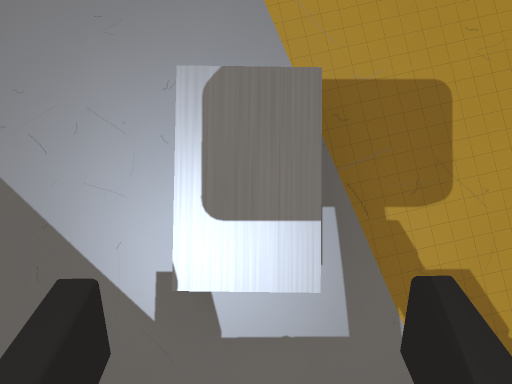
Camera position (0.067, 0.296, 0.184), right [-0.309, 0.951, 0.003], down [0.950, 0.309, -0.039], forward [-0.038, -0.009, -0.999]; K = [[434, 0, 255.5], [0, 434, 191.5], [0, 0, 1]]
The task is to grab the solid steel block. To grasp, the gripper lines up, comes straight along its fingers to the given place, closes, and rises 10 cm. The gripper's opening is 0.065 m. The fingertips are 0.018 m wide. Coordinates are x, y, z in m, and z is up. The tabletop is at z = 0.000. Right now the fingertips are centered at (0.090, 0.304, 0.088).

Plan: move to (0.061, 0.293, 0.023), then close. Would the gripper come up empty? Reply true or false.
false

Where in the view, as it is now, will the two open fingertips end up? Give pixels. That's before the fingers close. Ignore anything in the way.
(164, 189) and (340, 187)

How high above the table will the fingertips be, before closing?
0.023 m
